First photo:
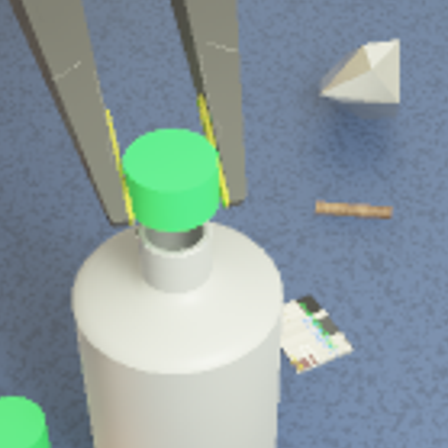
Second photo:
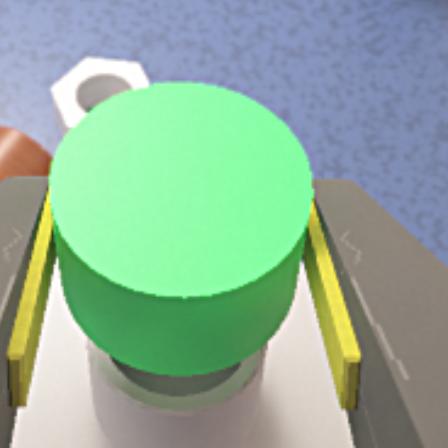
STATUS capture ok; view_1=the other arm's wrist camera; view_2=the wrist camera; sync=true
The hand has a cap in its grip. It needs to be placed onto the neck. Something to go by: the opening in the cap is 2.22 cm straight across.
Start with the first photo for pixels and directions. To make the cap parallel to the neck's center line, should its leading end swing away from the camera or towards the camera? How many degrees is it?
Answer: 0 degrees

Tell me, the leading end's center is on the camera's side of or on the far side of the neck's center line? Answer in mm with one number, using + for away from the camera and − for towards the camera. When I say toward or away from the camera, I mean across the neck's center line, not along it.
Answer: -0.4

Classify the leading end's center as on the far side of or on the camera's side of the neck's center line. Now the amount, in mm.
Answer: camera's side, 0.4 mm

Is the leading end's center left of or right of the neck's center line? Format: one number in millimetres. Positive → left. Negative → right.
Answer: -0.1
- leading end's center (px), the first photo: (173, 200)
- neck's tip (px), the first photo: (174, 229)
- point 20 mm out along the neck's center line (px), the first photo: (171, 176)
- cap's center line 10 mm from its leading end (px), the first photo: (171, 172)
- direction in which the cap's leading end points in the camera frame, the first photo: [-0.02, 0.63, 0.77]
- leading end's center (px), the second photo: (178, 264)
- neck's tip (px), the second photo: (177, 323)
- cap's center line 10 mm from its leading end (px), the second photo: (180, 207)
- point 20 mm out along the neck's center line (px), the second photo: (180, 219)
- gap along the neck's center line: 11.4 mm
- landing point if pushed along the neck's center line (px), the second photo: (177, 320)
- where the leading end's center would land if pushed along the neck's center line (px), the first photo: (174, 230)
